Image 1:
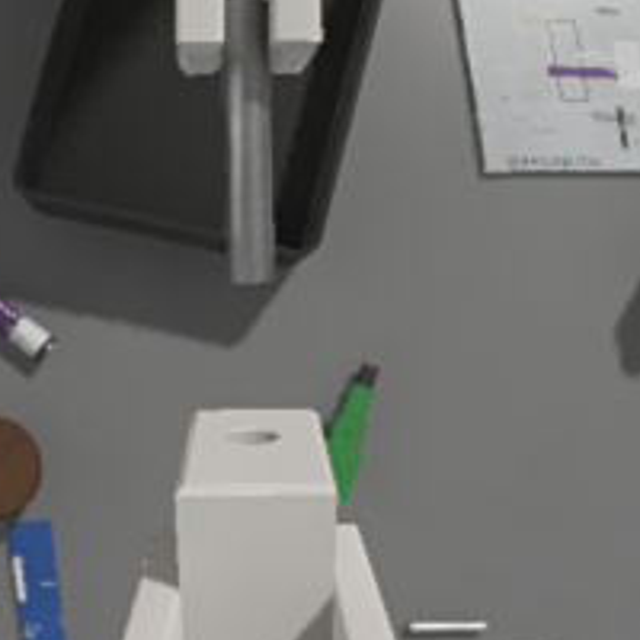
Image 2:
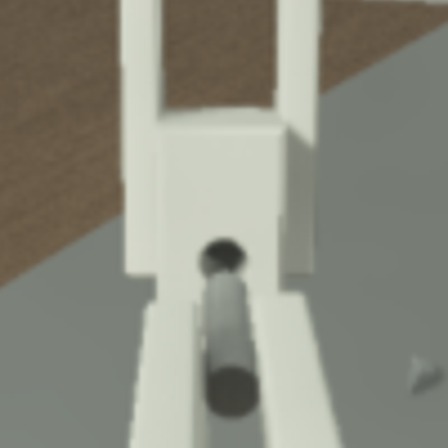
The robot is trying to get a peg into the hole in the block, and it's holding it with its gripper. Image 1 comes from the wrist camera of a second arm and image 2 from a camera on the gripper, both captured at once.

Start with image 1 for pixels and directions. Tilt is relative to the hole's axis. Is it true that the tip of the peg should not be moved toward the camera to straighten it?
Yes
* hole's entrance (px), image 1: [252, 435]
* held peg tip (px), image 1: [250, 280]
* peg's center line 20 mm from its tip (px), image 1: [246, 103]
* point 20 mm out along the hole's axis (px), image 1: [249, 266]
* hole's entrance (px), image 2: [224, 263]
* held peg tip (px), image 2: [225, 293]
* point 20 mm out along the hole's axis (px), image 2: [226, 300]
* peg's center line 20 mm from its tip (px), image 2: [229, 350]
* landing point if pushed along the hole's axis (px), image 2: [223, 259]
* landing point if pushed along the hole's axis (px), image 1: [252, 436]
